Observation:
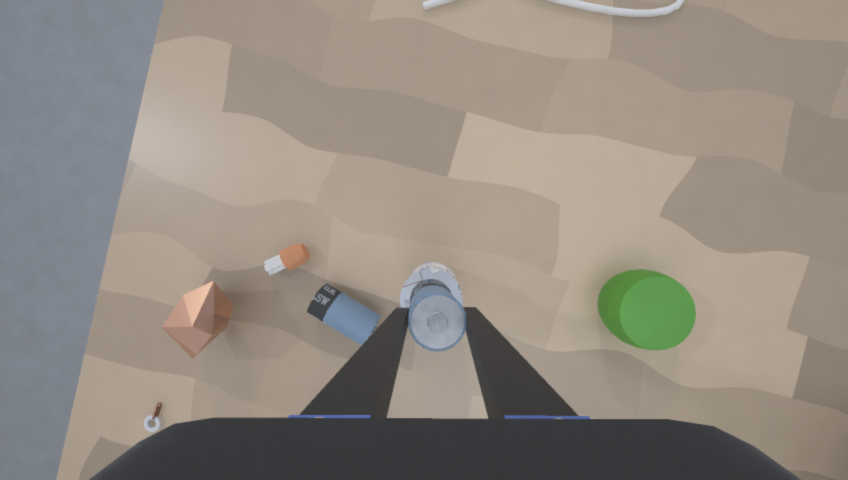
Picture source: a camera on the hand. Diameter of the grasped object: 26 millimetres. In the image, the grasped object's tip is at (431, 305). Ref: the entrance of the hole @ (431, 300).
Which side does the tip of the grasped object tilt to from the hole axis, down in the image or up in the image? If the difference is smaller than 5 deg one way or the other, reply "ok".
ok

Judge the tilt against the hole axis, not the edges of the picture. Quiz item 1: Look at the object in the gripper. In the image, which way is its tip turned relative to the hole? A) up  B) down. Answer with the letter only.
B

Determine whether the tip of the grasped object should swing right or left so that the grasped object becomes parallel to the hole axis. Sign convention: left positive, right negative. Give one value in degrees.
-4

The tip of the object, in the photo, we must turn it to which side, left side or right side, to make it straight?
right
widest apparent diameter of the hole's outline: 43 px
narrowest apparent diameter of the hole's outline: 42 px
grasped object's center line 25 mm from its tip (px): (434, 312)
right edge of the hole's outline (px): (452, 300)
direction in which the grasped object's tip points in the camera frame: [-0.03, 0.04, 1.00]
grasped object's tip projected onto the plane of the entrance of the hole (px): (431, 300)
